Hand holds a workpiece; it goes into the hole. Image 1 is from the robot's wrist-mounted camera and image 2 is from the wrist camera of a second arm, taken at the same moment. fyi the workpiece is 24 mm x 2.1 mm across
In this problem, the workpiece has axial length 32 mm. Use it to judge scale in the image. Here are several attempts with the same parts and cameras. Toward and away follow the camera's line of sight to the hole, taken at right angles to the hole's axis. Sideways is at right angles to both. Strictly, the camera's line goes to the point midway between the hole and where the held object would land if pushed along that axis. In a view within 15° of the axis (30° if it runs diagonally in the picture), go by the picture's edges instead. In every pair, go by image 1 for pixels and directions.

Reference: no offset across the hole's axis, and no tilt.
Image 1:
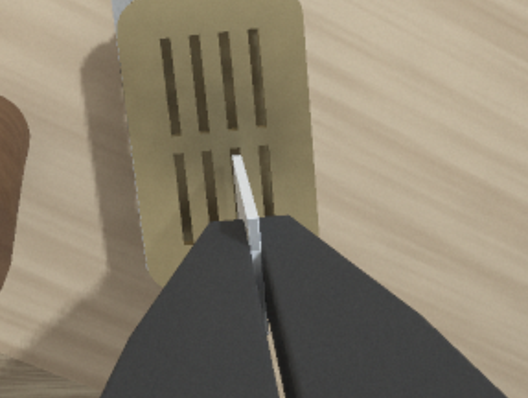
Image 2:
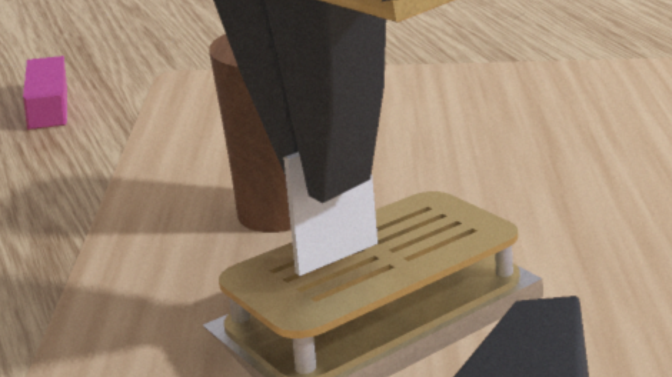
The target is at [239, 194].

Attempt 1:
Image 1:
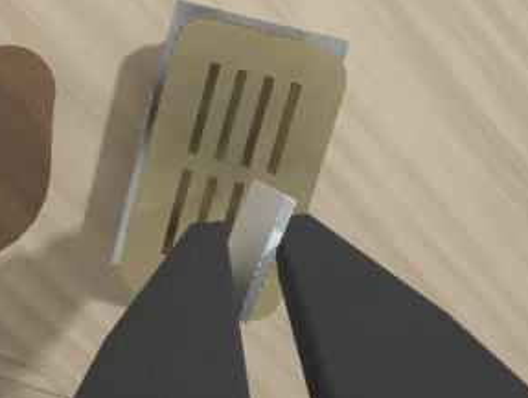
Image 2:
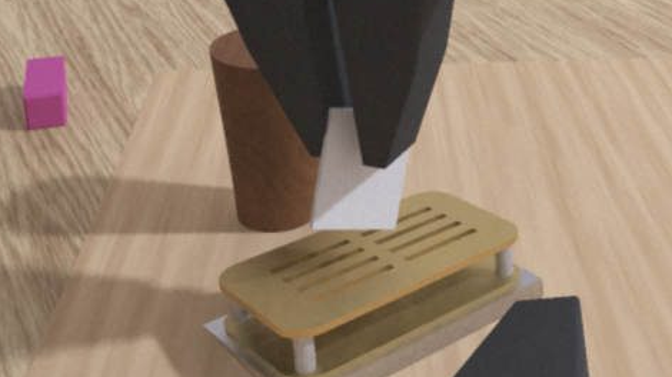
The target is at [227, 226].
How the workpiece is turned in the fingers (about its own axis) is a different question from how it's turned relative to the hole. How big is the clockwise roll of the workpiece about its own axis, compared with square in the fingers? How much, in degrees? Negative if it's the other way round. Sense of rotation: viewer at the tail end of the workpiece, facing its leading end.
30
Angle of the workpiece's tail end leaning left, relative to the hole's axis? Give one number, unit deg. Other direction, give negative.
-7
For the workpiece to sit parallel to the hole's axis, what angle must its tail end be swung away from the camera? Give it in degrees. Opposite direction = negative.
15
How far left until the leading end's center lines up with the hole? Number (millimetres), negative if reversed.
2.5
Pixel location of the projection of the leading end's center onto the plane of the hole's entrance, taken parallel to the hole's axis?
[234, 208]

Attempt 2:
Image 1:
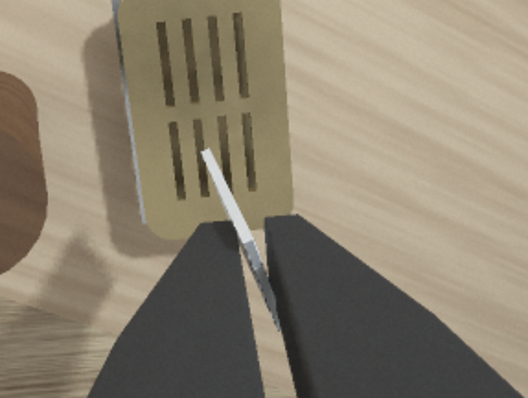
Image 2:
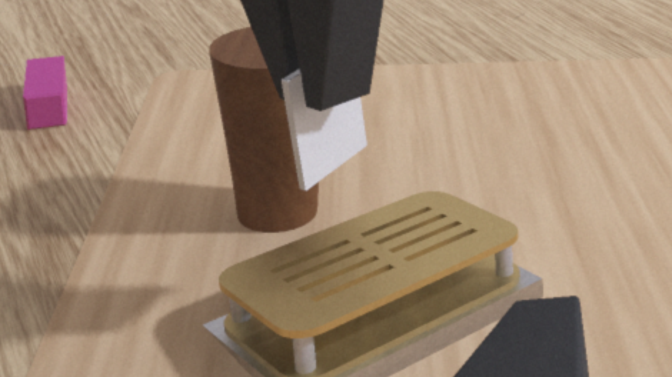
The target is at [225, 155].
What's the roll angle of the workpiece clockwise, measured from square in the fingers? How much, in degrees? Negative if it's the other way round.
-13
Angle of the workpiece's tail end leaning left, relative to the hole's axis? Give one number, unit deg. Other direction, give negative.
-5
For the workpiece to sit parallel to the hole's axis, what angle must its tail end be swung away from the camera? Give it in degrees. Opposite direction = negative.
-9
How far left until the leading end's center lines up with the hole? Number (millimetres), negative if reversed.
-3.7
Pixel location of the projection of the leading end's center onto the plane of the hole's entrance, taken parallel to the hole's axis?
[208, 144]

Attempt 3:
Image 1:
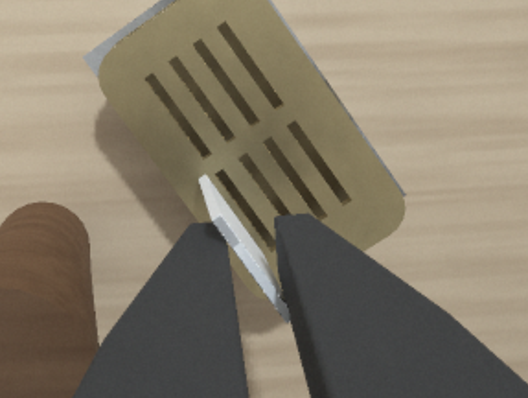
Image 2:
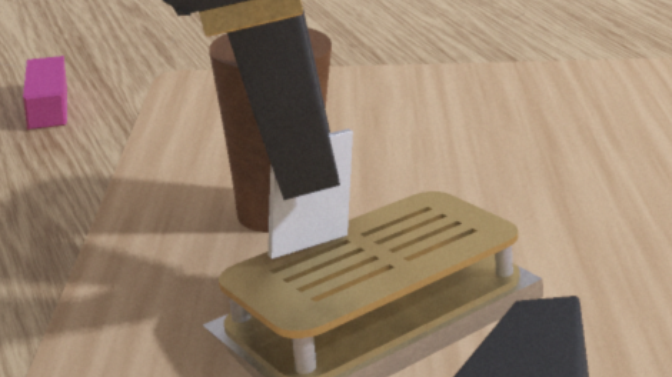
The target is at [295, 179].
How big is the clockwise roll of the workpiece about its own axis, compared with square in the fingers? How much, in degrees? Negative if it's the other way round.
-30
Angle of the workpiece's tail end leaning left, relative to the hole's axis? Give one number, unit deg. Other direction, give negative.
-5
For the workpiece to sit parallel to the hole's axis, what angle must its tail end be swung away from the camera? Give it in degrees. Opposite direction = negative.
6
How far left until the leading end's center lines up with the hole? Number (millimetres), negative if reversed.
-17.6
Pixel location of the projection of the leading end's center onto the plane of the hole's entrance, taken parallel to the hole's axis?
[230, 214]

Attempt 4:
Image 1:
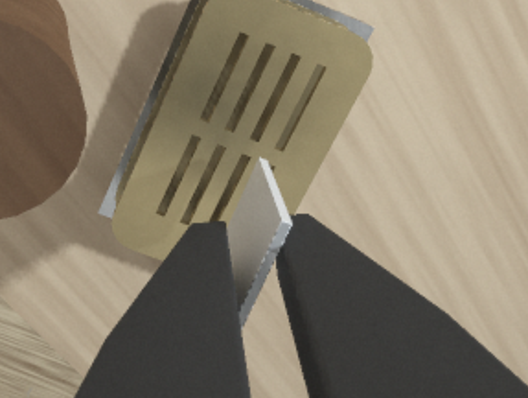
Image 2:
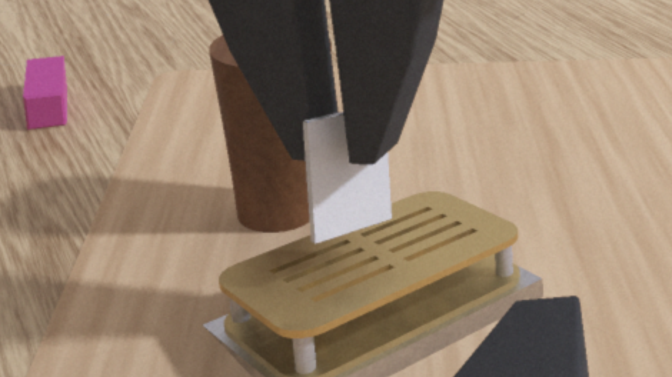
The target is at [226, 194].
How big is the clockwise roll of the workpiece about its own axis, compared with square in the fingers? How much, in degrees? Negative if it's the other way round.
28
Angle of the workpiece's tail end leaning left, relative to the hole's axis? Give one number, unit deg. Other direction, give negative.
1
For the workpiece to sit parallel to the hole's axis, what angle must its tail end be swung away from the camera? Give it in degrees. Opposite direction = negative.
6
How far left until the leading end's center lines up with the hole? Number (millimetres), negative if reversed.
3.4
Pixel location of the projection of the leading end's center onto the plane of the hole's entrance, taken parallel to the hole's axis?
[236, 180]
